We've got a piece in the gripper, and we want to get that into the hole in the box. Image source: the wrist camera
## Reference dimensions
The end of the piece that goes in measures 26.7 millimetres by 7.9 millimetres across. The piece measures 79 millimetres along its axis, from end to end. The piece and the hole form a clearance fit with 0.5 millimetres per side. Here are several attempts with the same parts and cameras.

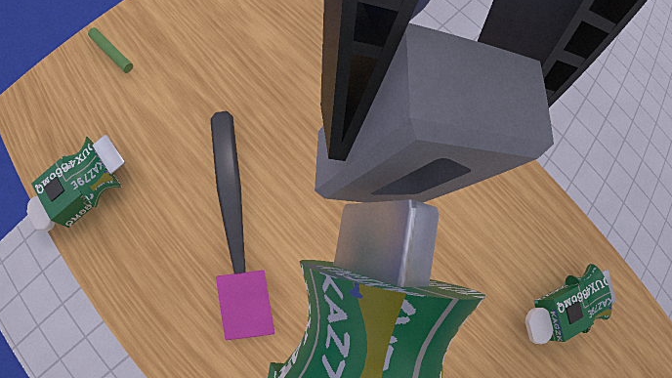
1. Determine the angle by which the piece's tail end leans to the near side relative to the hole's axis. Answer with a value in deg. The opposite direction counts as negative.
-4.6
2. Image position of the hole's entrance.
[420, 181]

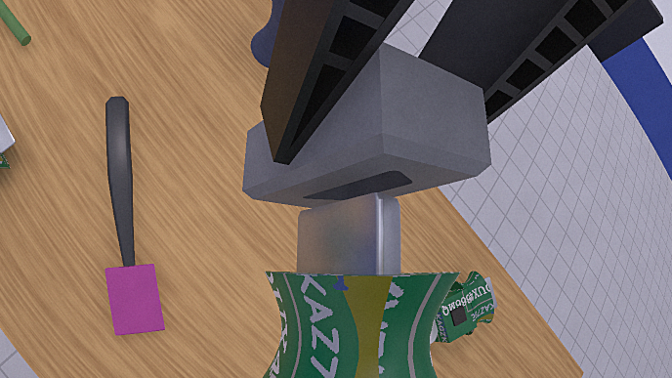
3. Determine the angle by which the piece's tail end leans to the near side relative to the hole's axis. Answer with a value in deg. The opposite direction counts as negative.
-1.6
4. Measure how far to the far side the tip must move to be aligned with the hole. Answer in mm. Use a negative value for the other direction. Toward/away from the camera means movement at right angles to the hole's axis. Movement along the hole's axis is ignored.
1.4
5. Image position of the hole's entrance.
[359, 189]

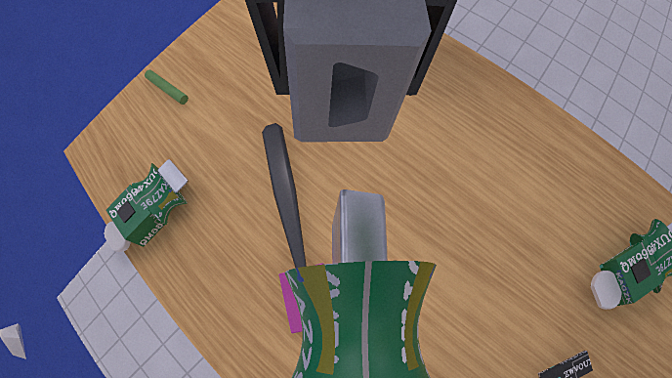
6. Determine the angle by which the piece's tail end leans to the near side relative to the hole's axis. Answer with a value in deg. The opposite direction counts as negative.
0.0
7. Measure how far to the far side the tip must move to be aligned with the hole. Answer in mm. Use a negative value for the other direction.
0.0
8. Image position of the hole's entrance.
[351, 99]

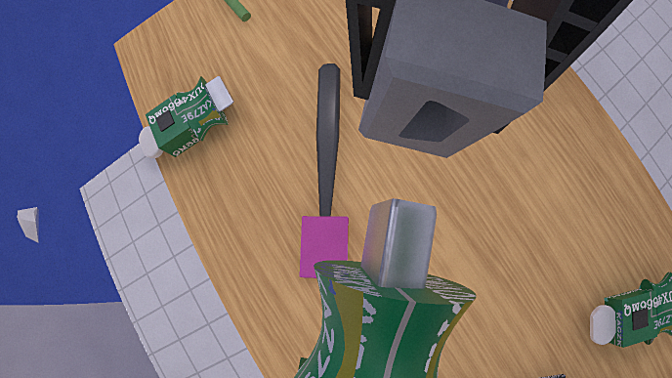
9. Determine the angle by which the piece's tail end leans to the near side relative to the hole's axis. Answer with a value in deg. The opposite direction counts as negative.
-1.2
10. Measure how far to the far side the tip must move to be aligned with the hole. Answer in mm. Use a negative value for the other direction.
5.5
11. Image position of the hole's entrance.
[432, 126]

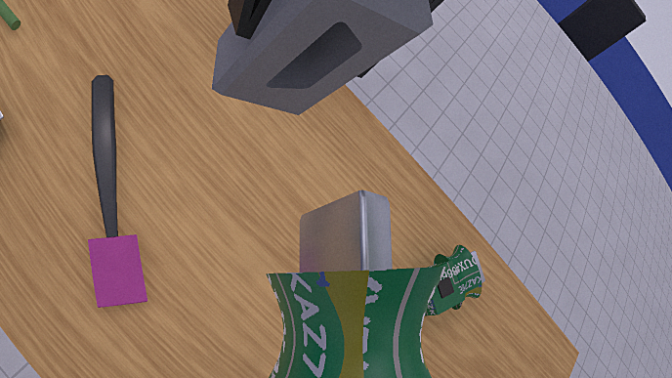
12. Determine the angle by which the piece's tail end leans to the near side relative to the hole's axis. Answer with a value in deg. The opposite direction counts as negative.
-1.4
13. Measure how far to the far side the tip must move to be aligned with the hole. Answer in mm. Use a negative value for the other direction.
-3.8
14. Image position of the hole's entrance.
[315, 63]

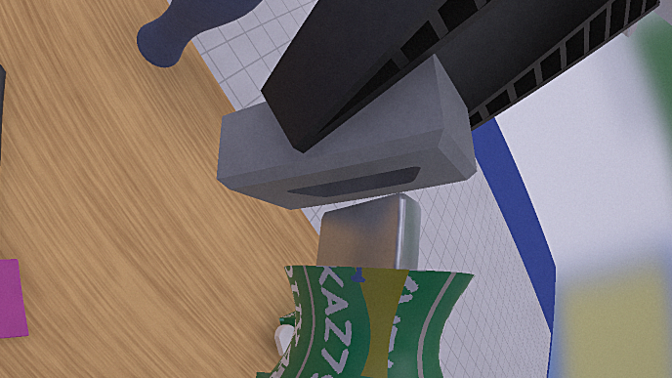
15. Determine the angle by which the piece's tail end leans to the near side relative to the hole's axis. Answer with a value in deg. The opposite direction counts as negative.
-0.7
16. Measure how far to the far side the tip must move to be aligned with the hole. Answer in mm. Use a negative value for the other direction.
1.1
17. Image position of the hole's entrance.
[357, 185]

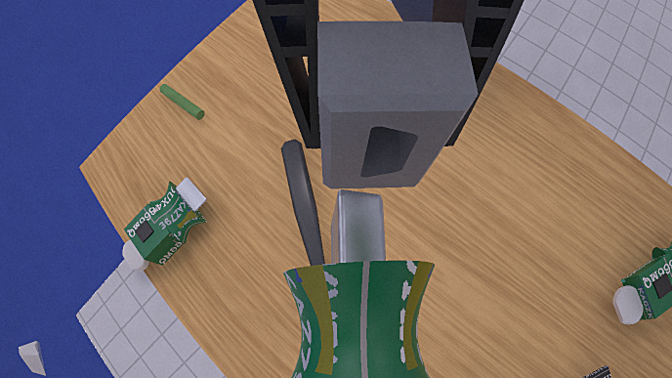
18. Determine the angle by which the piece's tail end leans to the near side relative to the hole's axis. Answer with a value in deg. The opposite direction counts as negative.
0.0
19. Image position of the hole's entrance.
[387, 155]

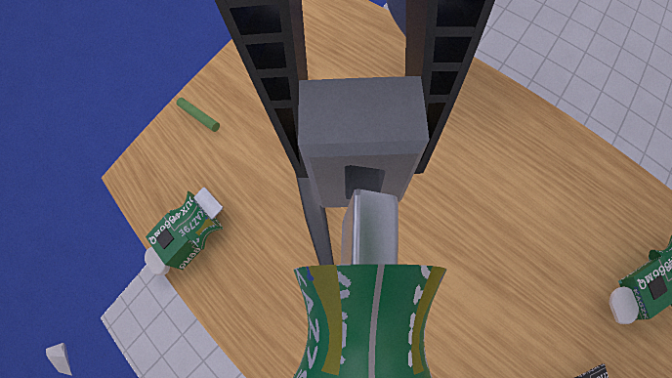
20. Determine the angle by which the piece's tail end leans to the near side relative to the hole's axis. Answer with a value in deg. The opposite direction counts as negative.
-0.7
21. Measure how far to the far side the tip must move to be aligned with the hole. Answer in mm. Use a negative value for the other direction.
17.9
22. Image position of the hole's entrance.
[363, 184]
